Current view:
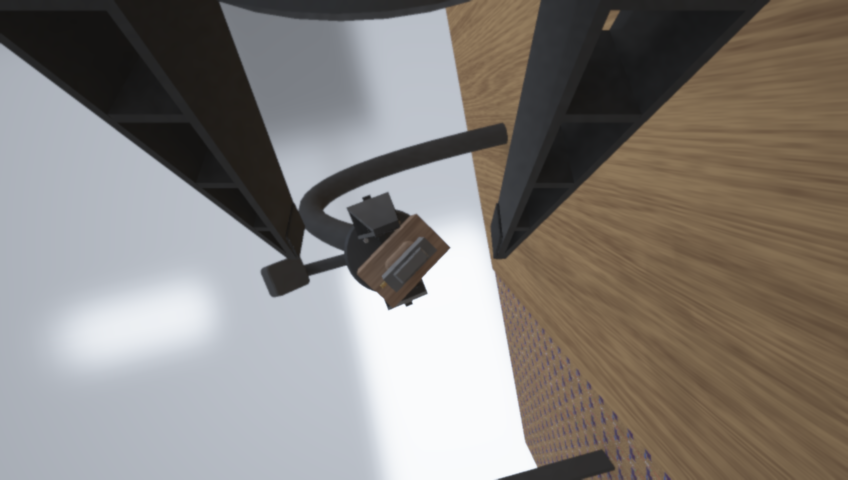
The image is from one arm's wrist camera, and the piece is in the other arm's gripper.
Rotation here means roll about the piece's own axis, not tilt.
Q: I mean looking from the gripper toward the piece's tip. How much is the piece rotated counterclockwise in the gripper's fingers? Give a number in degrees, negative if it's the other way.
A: -24
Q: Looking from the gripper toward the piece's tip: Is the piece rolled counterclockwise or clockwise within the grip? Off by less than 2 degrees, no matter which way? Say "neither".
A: clockwise
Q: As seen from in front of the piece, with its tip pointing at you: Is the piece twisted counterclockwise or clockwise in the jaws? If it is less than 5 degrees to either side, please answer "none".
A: counterclockwise
